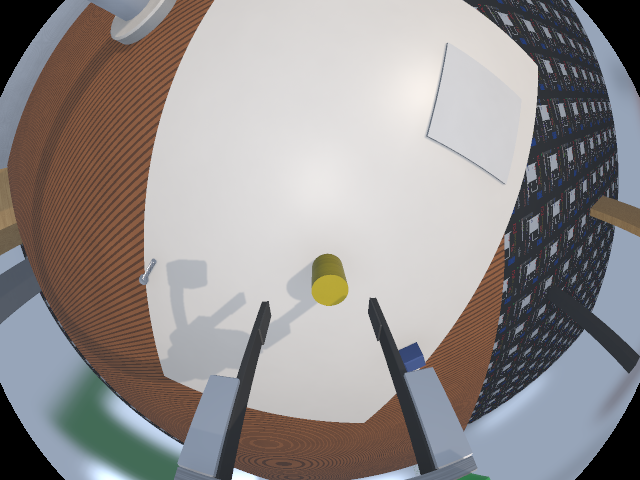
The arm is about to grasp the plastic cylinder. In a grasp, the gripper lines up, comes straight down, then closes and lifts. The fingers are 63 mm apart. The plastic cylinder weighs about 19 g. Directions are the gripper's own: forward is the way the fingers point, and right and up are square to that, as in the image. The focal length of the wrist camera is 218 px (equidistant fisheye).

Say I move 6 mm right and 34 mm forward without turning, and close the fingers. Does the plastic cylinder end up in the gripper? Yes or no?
Yes

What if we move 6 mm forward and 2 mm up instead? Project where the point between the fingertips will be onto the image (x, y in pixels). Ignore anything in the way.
[319, 299]

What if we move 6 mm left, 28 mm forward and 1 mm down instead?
[309, 287]

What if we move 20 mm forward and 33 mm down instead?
[320, 325]
